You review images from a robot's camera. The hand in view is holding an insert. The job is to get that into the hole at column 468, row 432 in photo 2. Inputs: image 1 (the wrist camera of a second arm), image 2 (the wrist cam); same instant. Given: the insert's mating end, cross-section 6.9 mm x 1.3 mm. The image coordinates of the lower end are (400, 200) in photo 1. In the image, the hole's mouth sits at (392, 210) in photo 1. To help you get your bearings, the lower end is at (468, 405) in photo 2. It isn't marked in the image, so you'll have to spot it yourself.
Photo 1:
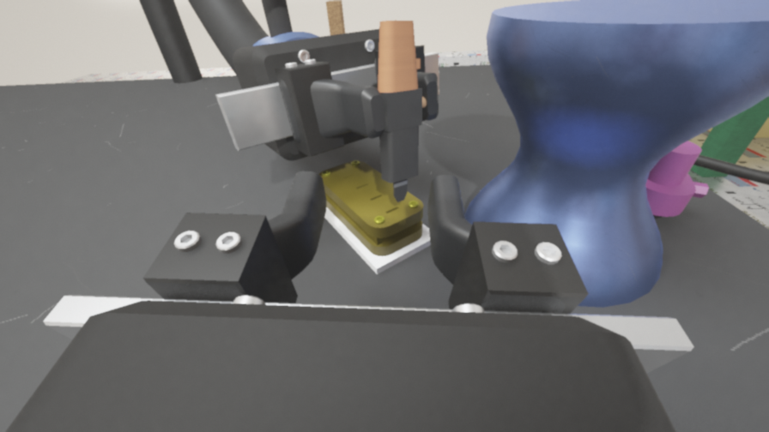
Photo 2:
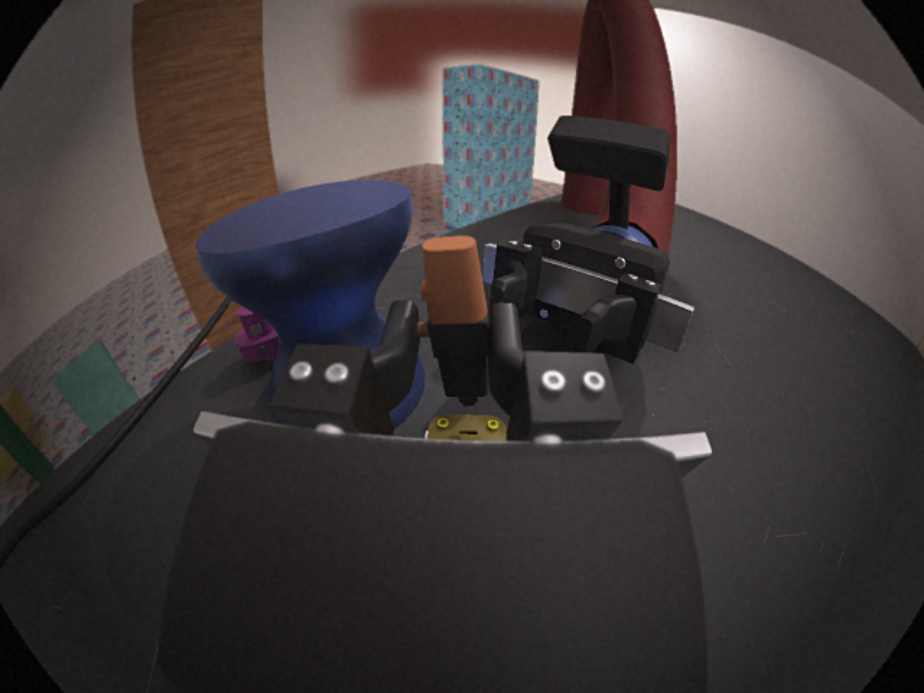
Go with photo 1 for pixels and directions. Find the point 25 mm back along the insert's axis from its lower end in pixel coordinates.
(399, 145)
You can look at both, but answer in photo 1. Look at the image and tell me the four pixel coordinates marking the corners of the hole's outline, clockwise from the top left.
(385, 212), (397, 206), (399, 208), (387, 213)
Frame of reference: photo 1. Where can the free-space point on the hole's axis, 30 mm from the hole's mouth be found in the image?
(390, 151)
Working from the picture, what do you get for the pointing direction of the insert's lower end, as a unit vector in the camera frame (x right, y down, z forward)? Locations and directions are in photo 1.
[0.04, 0.88, 0.48]
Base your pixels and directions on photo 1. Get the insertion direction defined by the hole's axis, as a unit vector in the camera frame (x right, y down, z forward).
[0.05, 0.80, 0.60]
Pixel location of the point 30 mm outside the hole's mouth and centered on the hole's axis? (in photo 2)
(470, 377)
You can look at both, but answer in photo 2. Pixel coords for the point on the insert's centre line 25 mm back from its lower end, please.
(463, 362)
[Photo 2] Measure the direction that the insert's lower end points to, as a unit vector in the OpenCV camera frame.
[0.08, 0.69, 0.72]
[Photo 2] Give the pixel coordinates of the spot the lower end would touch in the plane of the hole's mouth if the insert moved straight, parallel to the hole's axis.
(468, 419)
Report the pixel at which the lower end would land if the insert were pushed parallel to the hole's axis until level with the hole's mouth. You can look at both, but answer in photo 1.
(401, 216)
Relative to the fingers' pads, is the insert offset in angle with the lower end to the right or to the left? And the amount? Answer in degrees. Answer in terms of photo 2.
5° right
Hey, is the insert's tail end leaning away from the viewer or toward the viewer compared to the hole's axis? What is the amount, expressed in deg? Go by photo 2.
7° toward
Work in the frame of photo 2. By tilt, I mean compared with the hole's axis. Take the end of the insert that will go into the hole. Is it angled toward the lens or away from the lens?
Away from the lens
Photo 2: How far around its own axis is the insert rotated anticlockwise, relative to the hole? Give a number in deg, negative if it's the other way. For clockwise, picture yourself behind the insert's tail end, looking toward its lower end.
0
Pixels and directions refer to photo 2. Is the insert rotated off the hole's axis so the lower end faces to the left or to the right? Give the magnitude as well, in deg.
5° right
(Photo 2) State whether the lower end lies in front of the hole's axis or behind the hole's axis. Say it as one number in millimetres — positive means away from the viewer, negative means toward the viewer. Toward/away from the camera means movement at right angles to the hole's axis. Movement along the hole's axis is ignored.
+6.5
